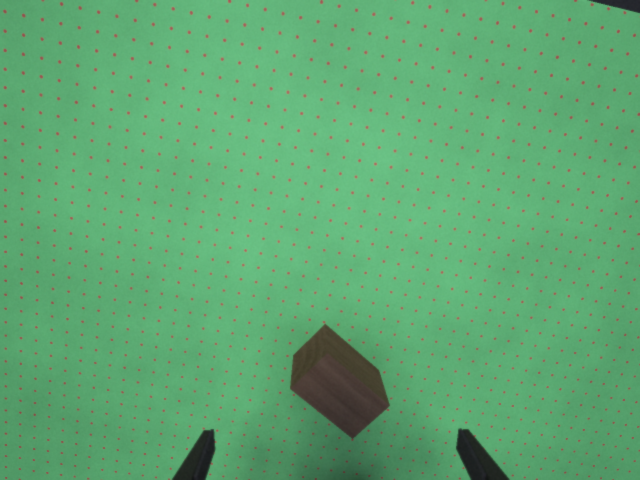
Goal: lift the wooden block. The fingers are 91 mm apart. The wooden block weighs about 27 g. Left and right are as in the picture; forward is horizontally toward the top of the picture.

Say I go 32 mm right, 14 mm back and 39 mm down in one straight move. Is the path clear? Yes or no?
Yes
